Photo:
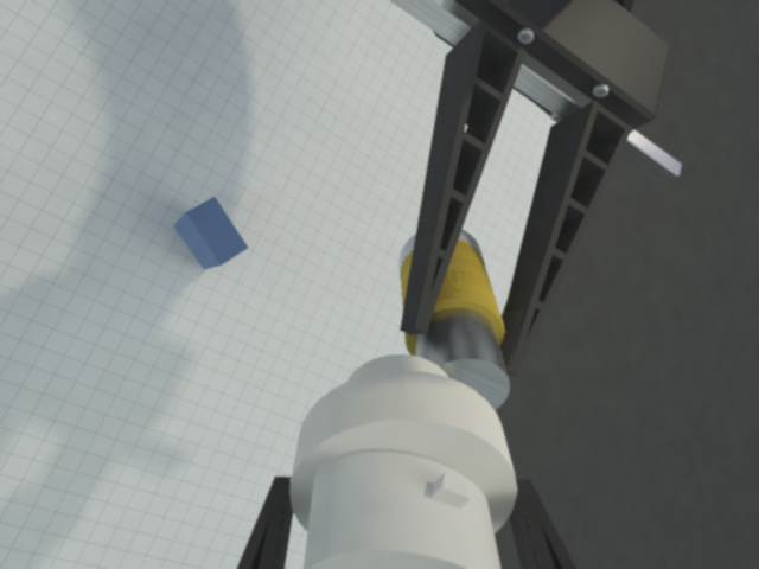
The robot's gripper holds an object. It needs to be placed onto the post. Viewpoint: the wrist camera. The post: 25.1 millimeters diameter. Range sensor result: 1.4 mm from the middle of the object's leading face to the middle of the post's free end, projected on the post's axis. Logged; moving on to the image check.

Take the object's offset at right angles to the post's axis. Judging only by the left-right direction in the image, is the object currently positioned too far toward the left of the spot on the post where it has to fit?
Yes
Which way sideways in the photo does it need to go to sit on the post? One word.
right
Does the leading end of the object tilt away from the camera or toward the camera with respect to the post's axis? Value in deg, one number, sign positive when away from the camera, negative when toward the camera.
5
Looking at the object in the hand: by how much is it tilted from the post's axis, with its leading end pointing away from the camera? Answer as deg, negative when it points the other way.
5
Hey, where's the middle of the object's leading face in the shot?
[398, 396]
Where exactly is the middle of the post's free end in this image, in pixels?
[464, 391]
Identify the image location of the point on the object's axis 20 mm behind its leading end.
[400, 454]
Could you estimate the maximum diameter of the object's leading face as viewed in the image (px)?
110
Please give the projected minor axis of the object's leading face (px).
81
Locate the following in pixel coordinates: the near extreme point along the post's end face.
[462, 359]
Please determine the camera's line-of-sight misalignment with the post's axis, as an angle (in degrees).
49
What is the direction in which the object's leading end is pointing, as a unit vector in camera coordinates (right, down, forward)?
[0.00, -0.52, 0.85]
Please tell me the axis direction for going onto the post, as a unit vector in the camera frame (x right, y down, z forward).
[-0.01, -0.59, 0.81]
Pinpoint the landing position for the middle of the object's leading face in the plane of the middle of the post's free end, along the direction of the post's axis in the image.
[398, 392]
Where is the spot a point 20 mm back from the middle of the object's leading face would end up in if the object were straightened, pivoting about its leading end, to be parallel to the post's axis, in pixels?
[401, 459]
